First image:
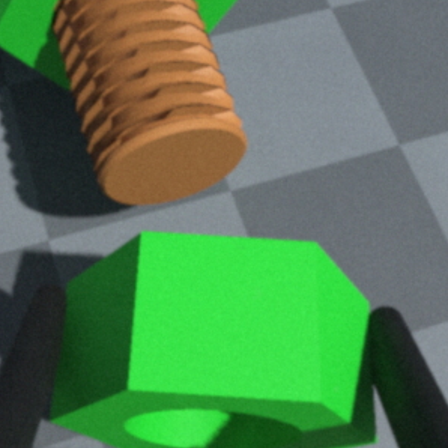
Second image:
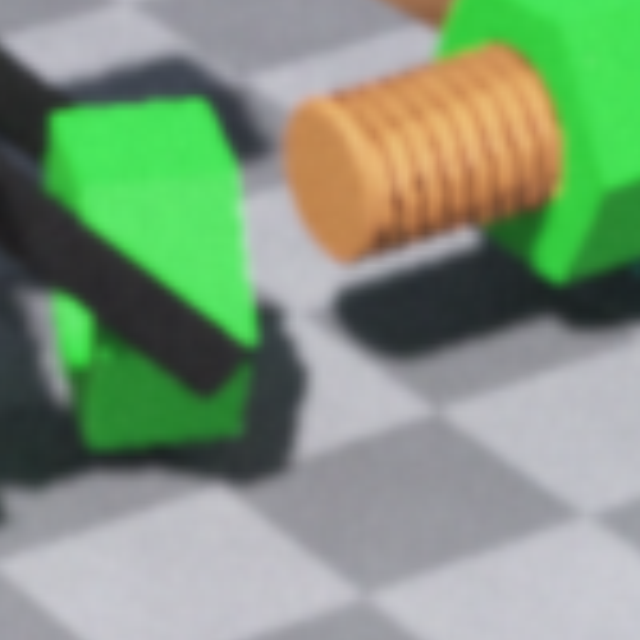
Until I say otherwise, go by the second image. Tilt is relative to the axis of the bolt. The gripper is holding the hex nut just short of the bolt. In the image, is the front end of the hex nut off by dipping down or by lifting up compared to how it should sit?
down

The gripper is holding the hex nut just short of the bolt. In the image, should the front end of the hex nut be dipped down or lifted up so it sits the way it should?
up

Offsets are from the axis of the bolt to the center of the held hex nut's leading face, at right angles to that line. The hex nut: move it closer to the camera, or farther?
Closer

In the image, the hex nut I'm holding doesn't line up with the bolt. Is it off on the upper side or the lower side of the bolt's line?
lower

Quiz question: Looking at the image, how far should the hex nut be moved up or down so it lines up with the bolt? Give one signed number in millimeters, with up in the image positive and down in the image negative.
+6.7 mm

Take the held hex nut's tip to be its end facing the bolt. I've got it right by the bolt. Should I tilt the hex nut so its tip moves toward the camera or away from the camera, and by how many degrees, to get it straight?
Tip away from the camera, 16.2°

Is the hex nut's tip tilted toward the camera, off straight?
Yes.

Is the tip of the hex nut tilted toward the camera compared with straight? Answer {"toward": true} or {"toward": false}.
{"toward": true}
